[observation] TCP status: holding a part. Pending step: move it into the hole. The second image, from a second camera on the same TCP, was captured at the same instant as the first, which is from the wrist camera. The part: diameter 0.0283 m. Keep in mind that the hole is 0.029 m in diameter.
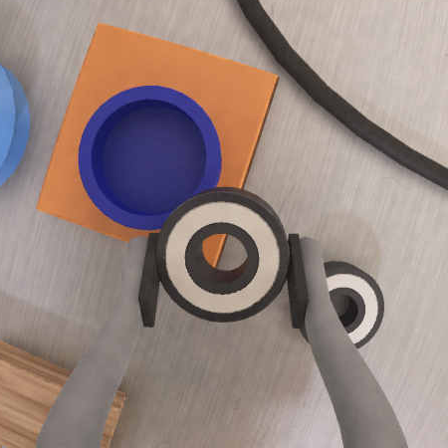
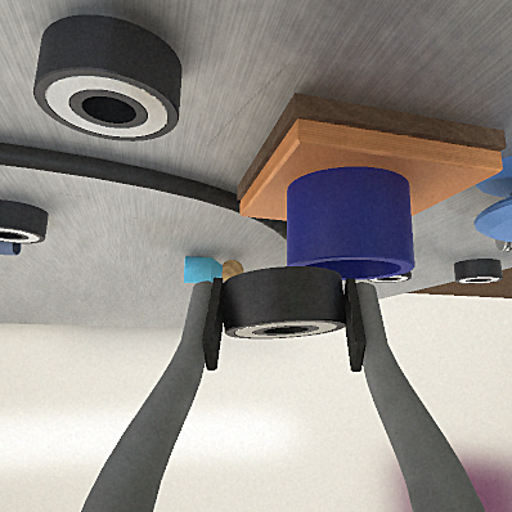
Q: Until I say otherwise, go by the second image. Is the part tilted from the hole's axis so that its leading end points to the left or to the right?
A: Left
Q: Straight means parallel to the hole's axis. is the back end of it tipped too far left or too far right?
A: right
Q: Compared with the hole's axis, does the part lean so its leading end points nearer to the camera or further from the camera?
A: Further
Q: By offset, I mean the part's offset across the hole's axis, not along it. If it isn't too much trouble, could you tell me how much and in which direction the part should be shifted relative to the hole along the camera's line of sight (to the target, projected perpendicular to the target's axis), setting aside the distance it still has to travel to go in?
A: 22.8 mm away from the camera
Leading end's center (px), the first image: [225, 247]
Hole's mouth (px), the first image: [147, 157]
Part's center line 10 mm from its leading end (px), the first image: [222, 257]
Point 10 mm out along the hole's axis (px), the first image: [140, 154]
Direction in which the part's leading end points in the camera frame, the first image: [0.09, -0.09, 0.99]
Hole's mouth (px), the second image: [349, 270]
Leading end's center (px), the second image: [282, 282]
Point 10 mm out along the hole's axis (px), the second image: [350, 304]
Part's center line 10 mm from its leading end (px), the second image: [285, 324]
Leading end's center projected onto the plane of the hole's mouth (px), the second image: [282, 253]
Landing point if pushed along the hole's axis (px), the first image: [225, 244]
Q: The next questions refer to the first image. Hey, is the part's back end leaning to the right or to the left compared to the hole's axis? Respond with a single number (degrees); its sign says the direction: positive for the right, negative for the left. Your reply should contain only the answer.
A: -4
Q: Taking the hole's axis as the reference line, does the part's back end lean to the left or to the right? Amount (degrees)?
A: 4° left
